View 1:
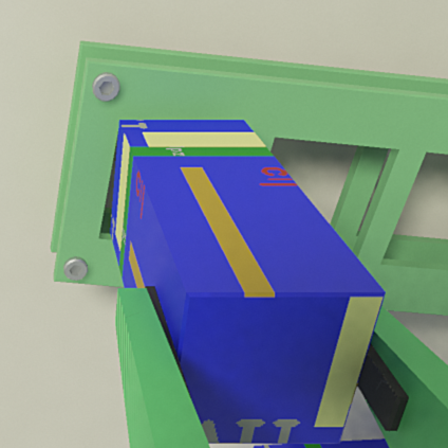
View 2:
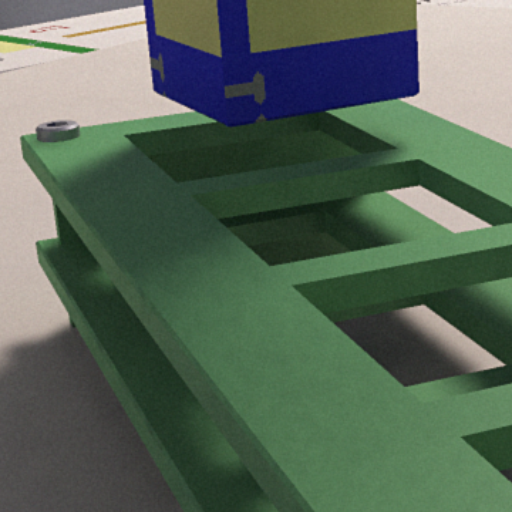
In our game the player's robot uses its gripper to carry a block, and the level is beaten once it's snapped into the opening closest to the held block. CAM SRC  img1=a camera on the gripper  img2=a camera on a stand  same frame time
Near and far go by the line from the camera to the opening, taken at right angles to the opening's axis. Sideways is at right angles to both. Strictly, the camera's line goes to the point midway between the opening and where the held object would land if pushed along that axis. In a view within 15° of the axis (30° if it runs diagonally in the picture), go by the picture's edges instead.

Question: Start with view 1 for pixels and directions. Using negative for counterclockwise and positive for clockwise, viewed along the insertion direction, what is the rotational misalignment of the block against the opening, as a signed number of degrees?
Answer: -6°
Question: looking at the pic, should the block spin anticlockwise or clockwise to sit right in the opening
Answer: clockwise
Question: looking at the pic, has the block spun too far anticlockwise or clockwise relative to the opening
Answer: anticlockwise
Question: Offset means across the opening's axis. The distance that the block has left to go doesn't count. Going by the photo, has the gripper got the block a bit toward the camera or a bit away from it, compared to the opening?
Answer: A bit toward the camera, 5 mm.
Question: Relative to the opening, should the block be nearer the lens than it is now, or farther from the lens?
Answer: Farther
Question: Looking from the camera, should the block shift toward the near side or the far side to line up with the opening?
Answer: Far side
